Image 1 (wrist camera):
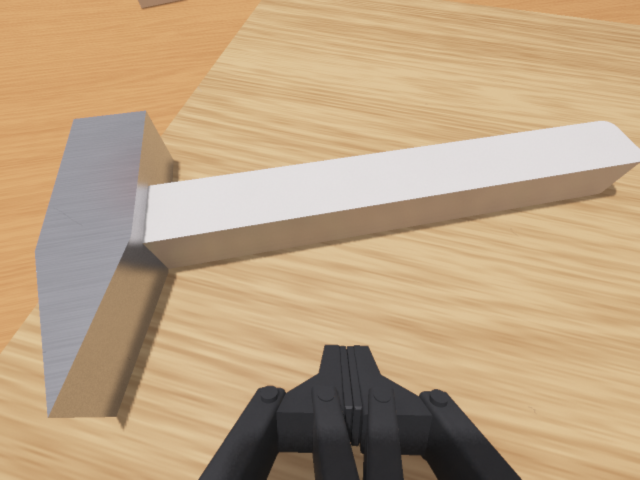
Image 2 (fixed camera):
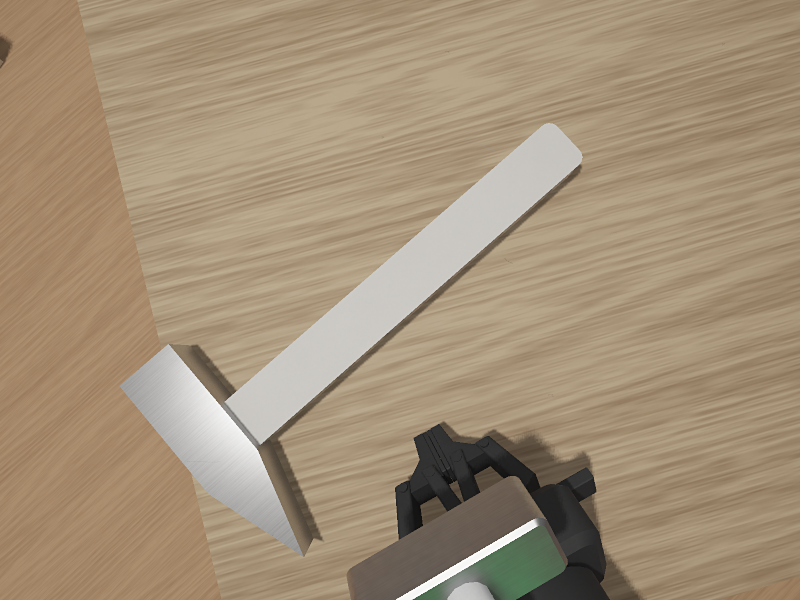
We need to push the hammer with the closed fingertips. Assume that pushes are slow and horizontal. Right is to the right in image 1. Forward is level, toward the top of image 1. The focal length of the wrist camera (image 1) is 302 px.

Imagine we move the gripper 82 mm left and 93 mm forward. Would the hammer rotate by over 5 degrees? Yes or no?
Yes

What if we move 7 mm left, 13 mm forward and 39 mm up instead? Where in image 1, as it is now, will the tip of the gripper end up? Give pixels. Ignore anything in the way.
[330, 284]

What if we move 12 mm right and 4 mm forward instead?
[377, 350]

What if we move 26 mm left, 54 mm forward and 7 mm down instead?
[283, 238]

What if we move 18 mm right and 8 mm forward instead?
[393, 338]
